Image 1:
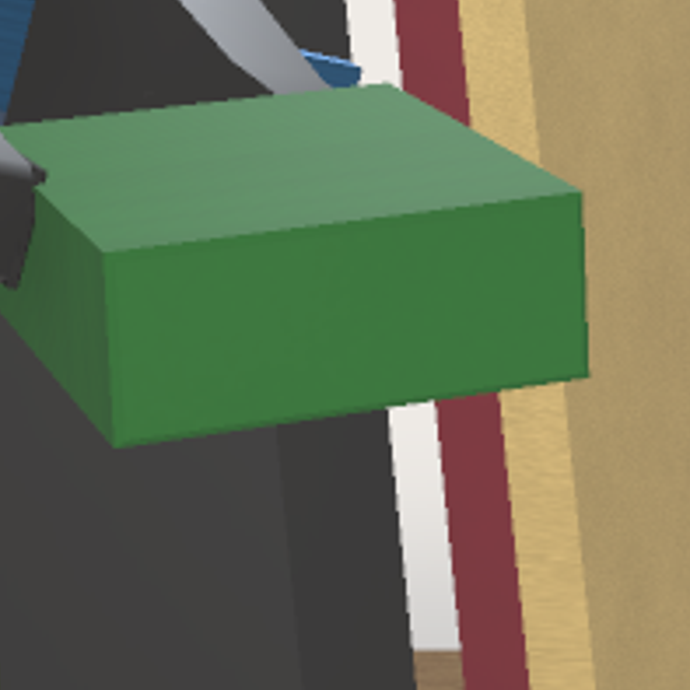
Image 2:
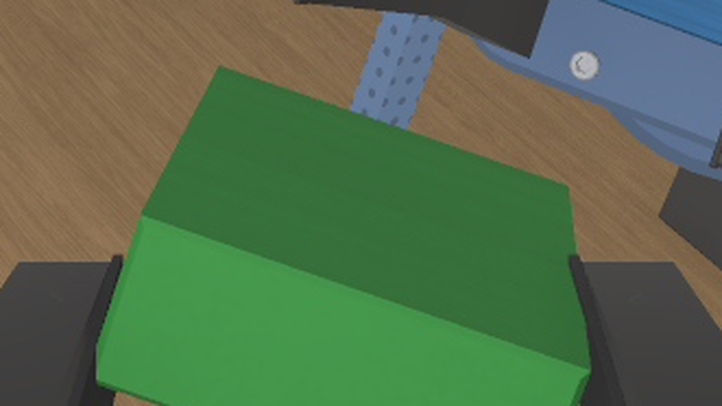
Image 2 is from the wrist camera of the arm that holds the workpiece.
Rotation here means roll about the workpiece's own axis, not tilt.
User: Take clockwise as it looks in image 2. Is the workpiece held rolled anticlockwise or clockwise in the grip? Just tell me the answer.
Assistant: clockwise
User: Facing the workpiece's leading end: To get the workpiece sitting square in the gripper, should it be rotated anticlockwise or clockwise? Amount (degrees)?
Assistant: clockwise, 19°
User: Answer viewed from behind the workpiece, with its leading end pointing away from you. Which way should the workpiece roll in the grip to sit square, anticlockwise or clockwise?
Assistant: anticlockwise
